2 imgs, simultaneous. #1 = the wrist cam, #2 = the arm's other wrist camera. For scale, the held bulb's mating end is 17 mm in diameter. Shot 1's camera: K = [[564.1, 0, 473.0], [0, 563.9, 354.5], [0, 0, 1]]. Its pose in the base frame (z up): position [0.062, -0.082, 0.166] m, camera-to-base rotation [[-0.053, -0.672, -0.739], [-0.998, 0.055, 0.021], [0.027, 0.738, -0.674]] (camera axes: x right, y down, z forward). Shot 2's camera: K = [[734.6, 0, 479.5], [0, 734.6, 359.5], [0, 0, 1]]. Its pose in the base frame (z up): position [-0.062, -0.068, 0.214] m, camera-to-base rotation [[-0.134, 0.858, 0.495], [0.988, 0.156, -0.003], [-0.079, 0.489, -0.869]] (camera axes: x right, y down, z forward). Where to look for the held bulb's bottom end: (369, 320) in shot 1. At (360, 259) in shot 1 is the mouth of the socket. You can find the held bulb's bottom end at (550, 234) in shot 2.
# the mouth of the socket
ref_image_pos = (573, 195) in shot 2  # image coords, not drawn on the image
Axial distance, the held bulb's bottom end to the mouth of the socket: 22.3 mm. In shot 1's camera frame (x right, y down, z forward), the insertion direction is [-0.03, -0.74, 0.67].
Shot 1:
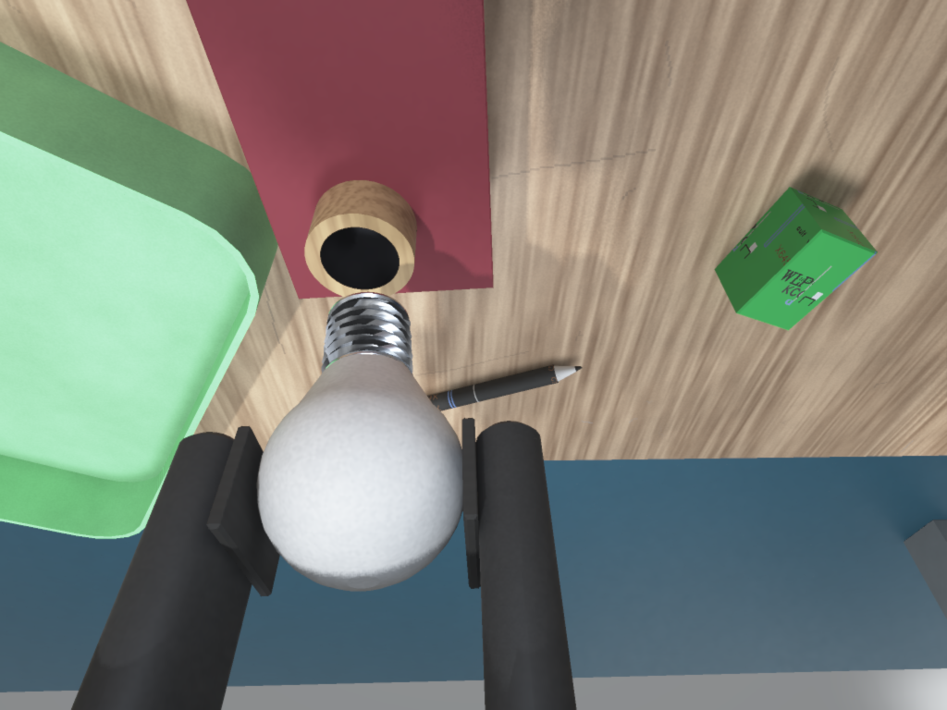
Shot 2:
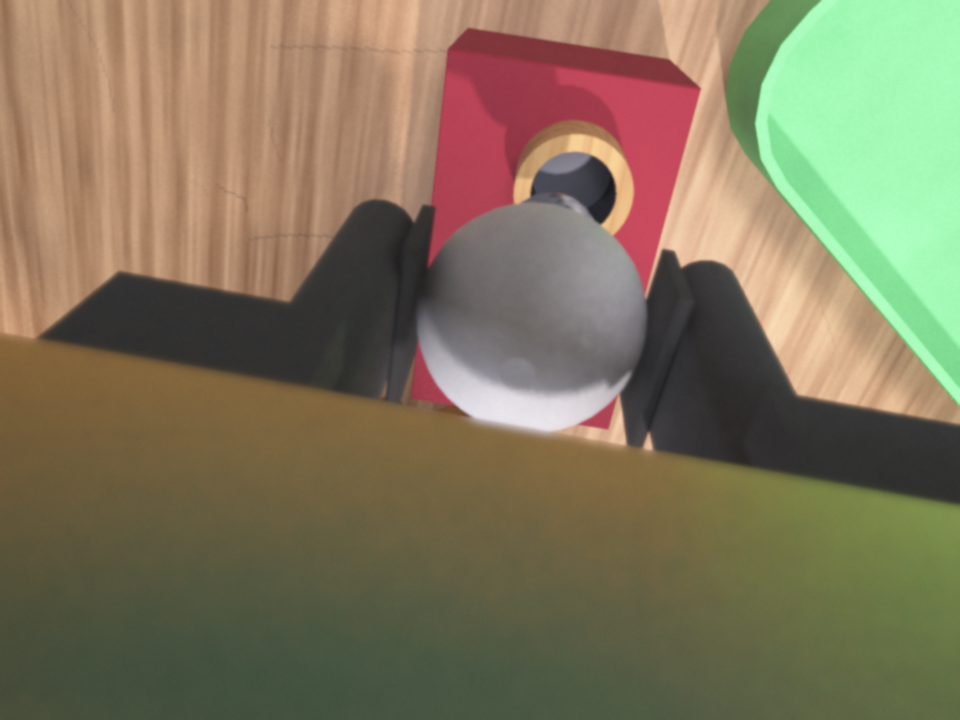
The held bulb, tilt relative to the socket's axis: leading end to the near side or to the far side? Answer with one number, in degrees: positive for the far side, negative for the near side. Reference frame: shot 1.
1
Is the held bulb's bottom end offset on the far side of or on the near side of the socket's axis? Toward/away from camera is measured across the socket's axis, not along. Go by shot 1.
Near side
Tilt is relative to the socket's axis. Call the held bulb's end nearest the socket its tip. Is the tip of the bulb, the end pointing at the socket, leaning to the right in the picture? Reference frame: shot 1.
No
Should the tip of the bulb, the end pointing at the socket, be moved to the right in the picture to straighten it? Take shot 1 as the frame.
Yes
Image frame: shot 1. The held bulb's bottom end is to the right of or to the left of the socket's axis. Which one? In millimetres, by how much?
Right, 3.9 mm
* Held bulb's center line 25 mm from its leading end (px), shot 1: (366, 420)
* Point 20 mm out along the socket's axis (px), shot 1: (349, 320)
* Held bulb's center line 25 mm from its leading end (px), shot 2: (538, 287)
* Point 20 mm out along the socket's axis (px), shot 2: (576, 226)
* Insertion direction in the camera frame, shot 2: [0.08, -0.49, 0.87]
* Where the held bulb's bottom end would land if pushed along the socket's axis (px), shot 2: (550, 199)
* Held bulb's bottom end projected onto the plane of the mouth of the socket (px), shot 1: (378, 253)
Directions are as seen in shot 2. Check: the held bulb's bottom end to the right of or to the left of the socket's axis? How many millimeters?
Left, 4.9 mm
